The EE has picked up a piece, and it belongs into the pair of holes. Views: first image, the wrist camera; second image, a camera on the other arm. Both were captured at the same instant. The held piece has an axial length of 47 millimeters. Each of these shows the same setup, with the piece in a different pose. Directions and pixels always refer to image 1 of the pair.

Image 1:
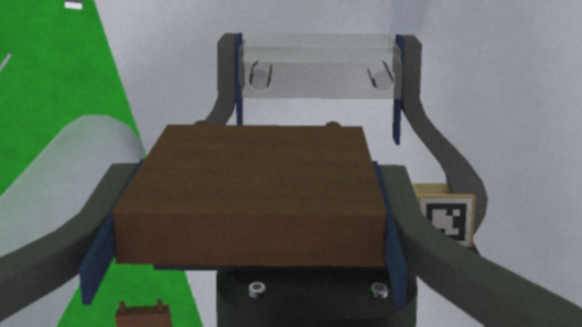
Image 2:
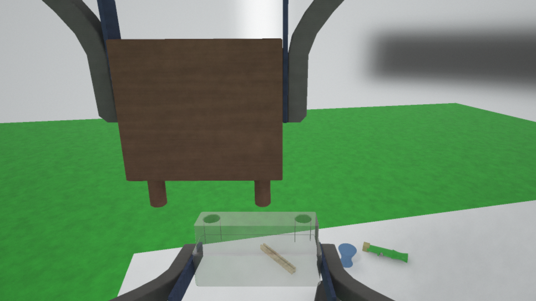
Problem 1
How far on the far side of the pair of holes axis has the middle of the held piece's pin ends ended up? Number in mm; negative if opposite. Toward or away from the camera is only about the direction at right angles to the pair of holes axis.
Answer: 9.3
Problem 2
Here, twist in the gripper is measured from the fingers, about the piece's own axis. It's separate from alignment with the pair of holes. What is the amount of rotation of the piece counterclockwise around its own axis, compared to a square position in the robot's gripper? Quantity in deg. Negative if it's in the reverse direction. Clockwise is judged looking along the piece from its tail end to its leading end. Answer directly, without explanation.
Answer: 0
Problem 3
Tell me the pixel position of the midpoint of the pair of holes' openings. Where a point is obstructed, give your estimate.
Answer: [321, 80]

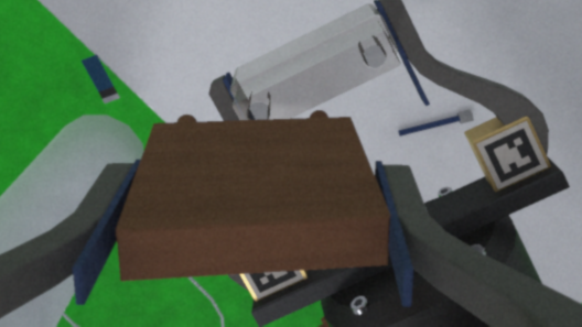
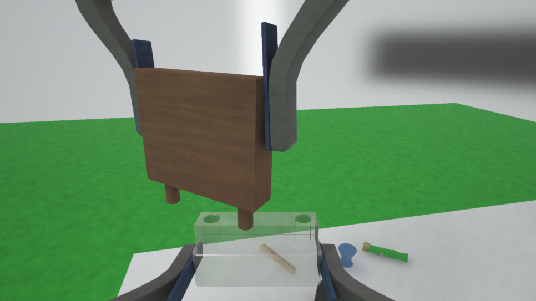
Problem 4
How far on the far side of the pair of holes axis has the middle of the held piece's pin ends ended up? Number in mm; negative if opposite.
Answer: 8.0
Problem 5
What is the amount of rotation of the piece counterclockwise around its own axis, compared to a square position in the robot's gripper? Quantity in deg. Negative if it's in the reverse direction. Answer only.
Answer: 0
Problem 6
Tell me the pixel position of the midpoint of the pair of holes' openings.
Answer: [316, 85]

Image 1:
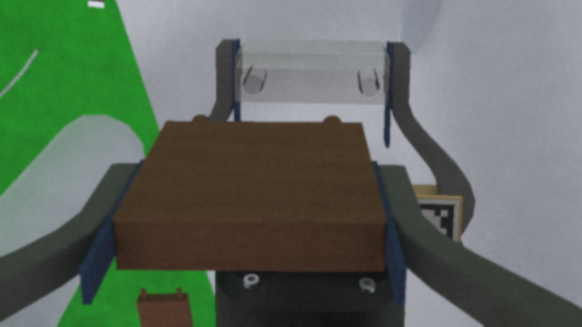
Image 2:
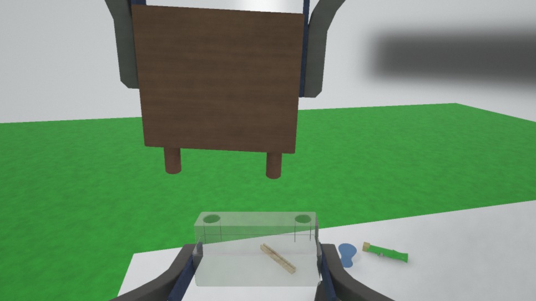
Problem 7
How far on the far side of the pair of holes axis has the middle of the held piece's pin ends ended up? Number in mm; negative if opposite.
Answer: 4.5
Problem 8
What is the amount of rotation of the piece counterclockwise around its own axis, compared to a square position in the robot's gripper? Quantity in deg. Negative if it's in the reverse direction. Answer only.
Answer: 0
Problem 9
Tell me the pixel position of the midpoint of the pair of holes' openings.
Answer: [310, 86]

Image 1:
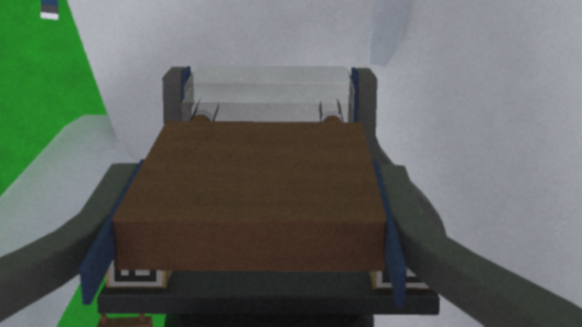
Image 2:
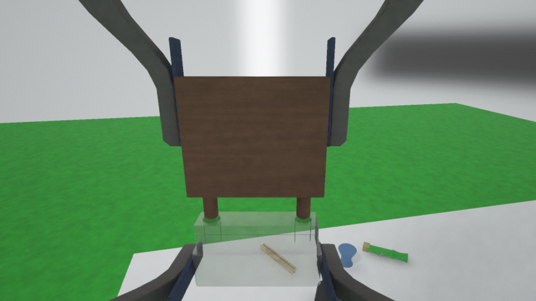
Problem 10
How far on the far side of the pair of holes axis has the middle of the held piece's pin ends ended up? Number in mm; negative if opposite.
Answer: 0.0
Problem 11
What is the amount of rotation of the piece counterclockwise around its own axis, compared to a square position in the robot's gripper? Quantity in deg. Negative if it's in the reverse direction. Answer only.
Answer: 0
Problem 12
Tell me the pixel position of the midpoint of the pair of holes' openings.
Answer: [266, 121]
